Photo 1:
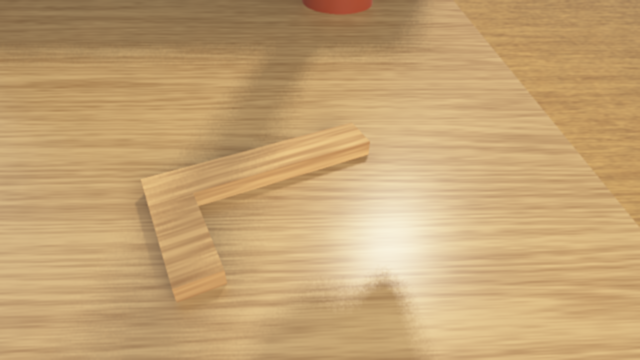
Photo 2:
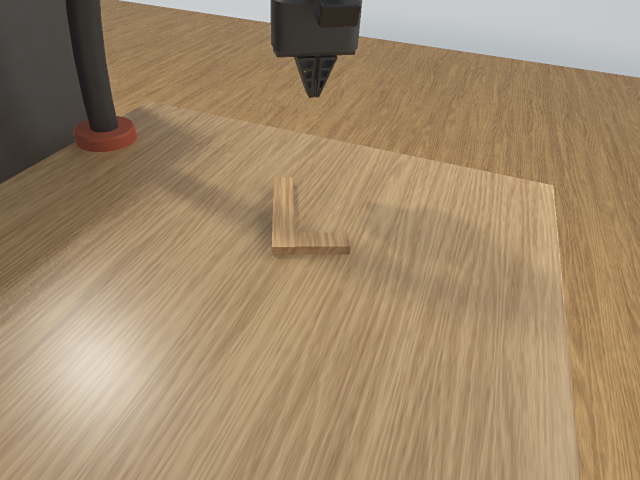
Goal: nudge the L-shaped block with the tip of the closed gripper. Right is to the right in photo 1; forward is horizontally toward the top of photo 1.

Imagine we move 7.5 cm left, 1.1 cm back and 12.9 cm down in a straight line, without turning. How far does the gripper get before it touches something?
About 12.9 cm
